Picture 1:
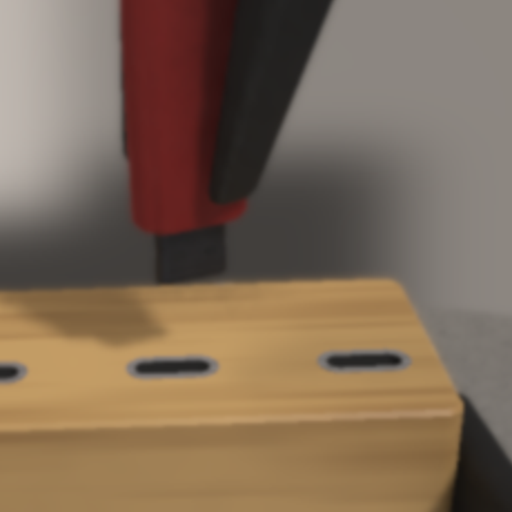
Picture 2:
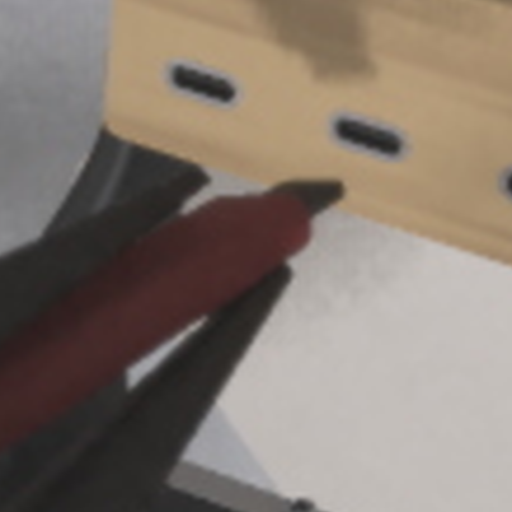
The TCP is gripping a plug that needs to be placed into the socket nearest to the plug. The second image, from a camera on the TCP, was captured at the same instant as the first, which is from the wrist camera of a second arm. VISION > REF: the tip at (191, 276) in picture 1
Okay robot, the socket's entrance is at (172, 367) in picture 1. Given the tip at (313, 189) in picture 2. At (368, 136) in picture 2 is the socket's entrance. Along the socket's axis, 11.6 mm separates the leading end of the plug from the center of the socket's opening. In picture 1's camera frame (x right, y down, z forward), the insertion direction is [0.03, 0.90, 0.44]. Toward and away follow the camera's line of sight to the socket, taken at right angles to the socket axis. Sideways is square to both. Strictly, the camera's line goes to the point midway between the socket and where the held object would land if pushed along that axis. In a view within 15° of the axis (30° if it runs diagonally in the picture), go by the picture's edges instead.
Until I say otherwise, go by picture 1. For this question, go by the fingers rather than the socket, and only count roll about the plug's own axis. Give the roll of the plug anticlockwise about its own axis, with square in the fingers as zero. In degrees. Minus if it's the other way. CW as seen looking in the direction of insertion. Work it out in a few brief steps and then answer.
Across its tip, its midline runs from (156, 284) to (225, 268)
Square in the fingers, that would run from (166, 290) to (215, 263)
So it's rolled about 26° clockwise
Final answer: -26
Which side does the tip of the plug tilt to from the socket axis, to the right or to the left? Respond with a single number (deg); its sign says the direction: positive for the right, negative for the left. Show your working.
Tip at (191, 276)
20 mm back along its center line: (186, 98)
If it were straight, that would be at (188, 98)
The difference has a component of 2.5 px to the left
At about 9.95 px/mm, that's 2.5 / 9.95 = 0.3 mm
Its back end leans asin(0.3 / 20) = 1° that way, so its tip points to the right
Final answer: +1
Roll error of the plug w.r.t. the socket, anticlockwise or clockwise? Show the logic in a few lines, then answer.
Across its tip, its midline runs from (156, 284) to (225, 268)
Matched to the socket, that would run from (153, 278) to (228, 274)
So it's rolled about 21° anticlockwise
Final answer: Anticlockwise
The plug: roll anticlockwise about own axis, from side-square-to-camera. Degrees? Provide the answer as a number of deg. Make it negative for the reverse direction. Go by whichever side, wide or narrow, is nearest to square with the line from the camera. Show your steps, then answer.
Across its tip, its midline runs from (156, 284) to (225, 268)
Square to the camera, that would run from (153, 277) to (229, 275)
So it's rolled about 23° anticlockwise
Final answer: +23
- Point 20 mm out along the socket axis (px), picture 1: (168, 205)
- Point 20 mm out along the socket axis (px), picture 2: (229, 220)
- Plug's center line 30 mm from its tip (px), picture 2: (32, 364)
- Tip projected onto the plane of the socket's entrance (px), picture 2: (386, 143)
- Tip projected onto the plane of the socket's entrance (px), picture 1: (192, 367)
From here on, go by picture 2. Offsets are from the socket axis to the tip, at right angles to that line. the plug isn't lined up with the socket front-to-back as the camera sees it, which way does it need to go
back, away from the camera
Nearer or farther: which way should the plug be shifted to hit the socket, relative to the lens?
Farther
